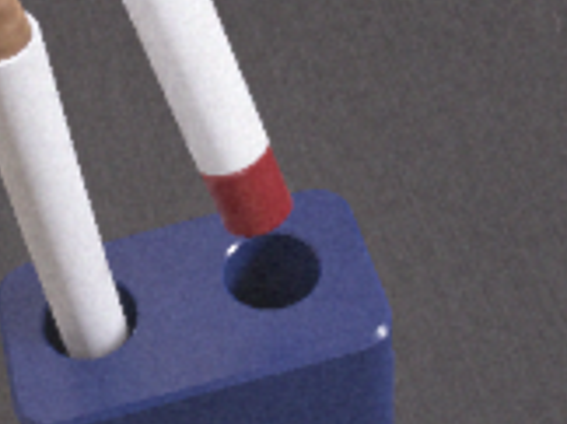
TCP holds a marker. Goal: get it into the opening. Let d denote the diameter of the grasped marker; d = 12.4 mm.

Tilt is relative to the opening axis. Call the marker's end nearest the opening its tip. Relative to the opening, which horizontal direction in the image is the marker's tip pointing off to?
Right
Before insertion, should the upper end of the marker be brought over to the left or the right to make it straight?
right
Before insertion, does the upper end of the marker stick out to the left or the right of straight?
left
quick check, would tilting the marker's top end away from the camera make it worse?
yes
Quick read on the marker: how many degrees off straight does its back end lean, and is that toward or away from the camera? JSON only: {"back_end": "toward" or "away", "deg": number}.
{"back_end": "away", "deg": 17}
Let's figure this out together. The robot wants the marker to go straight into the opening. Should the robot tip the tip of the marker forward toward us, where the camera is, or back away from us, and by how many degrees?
Back away from us, 17 degrees.
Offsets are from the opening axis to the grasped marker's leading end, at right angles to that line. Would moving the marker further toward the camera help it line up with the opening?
No
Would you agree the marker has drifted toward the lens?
Yes
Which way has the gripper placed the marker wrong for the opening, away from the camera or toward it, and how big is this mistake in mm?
Toward the camera, 7.1 mm.
